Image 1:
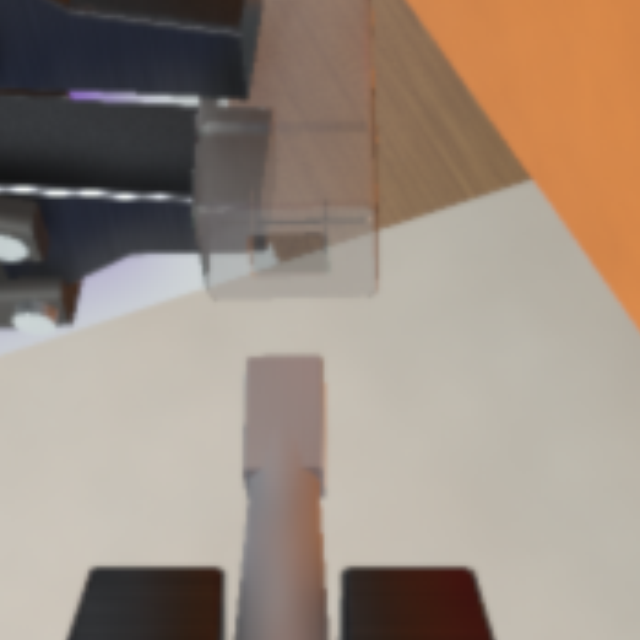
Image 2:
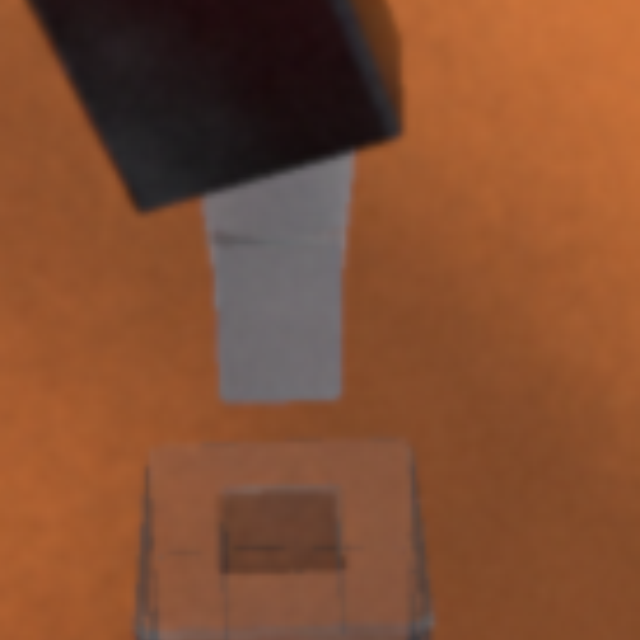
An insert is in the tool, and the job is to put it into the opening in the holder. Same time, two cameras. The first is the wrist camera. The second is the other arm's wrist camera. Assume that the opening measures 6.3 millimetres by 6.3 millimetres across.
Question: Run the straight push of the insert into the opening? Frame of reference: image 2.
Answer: Yes. It's lined up and straight, so slide it straight in.
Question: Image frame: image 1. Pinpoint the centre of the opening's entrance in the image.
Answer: (288, 255)
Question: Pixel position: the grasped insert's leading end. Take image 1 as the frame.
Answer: (286, 372)
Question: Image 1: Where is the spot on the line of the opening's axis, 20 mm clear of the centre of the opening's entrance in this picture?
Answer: (285, 485)
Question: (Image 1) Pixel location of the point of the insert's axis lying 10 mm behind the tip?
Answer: (284, 494)
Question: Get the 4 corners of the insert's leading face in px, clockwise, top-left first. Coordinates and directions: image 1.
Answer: (245, 355), (322, 353), (325, 388), (251, 389)
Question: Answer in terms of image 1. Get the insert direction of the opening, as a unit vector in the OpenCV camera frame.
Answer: [-0.01, -0.77, 0.63]
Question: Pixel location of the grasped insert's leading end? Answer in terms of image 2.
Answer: (279, 366)
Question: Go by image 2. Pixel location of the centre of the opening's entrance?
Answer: (281, 527)
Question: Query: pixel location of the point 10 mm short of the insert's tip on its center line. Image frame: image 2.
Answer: (276, 196)
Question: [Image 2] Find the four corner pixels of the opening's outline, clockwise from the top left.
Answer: (223, 489), (337, 486), (343, 567), (221, 571)
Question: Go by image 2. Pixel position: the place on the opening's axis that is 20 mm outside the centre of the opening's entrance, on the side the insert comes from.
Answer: (274, 207)
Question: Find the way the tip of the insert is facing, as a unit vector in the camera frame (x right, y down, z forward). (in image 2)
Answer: [0.01, 0.88, 0.47]
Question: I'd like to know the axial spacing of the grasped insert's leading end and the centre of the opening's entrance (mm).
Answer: 10.6
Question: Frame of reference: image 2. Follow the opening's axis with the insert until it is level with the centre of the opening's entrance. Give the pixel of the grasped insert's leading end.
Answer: (283, 528)
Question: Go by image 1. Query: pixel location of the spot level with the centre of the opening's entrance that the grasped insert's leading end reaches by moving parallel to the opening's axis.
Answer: (288, 256)
